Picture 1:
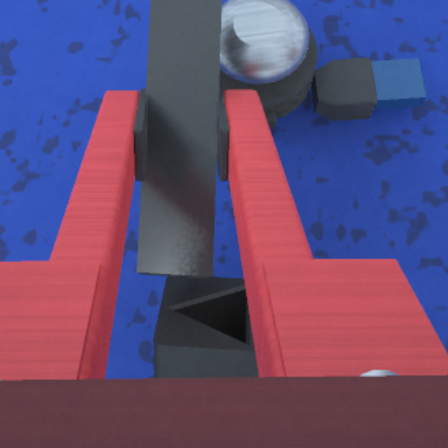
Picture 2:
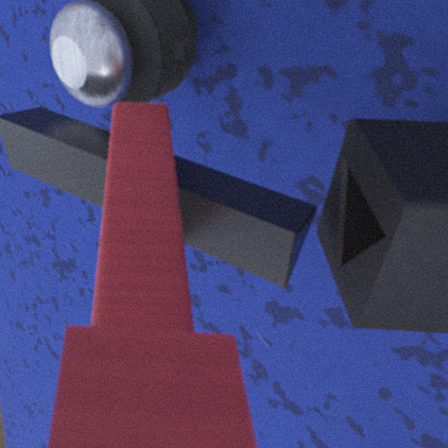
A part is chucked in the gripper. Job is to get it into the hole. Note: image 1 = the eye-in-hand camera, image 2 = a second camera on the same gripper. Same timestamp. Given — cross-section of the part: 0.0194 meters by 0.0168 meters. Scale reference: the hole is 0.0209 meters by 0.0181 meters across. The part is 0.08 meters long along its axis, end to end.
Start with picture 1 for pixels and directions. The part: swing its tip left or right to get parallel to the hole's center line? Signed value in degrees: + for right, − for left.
1

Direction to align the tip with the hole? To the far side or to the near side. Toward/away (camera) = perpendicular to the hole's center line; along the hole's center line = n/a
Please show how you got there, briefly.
Picture 1: tip at (180, 275), hole at (222, 310)
Picture 2: tip at (301, 243), hole at (352, 220)
Let g be the gap along the axis, d the offset away from picture 1's camera, and s the offset to the right in picture 1
s ≈ -10.4 mm
In picture 1 it looks 8.0 mm out along the axis: 0.79 g + 0.62 d + 0.03 s = 8.0
In picture 2 it looks 5.3 mm across the axis (down is positive): -0.6 d - 0.8 s = 5.3
Solving: g = 6.6 mm, d = 5.0 mm
Final answer: Near side

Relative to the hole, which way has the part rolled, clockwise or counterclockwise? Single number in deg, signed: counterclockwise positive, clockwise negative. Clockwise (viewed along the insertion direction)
18

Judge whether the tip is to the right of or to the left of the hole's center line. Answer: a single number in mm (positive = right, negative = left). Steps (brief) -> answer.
Tip at (180, 275), hole at (222, 310)
Gap along the axis ≈ 6.4 mm
Pushed straight in, it lands at (180, 296)
Its miss has a component of 41.6 px left
Scale that way ≈ 3.98 px/mm
Offset = 41.6 / 3.98 = 10.5 mm
Final answer: -10.5

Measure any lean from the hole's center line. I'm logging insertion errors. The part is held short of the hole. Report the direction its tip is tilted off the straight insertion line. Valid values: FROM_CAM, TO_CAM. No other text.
TO_CAM

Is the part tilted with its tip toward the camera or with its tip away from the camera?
It's tilted 31° with its tip toward the camera.
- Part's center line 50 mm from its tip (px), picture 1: (188, 79)
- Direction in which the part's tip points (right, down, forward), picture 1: [-0.04, 0.99, -0.15]
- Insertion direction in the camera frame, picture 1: [-0.01, 0.93, 0.38]
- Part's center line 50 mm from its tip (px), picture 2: (103, 164)
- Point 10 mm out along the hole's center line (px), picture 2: (299, 217)
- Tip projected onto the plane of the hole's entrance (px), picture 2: (332, 244)
